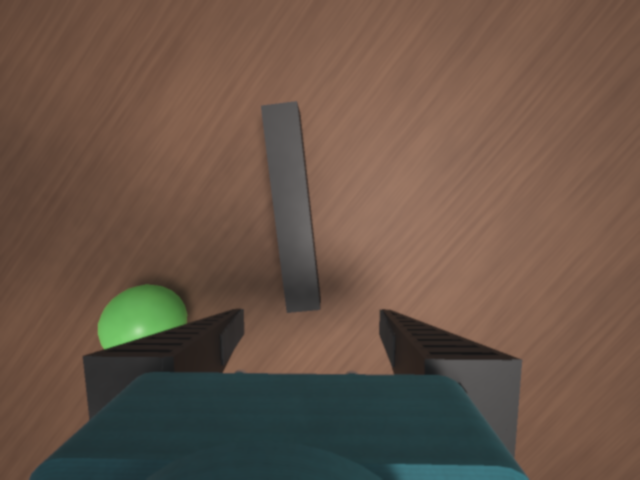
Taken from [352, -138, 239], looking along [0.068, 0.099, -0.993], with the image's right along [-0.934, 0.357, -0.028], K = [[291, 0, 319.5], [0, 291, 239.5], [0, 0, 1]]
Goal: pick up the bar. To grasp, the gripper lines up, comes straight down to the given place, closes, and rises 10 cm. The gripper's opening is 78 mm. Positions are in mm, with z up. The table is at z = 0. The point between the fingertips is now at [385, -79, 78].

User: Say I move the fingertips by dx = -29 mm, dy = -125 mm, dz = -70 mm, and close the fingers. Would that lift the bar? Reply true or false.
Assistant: true

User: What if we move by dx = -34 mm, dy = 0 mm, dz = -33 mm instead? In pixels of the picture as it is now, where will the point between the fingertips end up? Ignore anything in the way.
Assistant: [361, 285]

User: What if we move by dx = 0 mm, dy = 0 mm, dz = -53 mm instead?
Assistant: [315, 294]

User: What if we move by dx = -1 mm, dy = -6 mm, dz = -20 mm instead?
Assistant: [310, 300]

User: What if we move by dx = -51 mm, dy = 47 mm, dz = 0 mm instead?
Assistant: [421, 365]
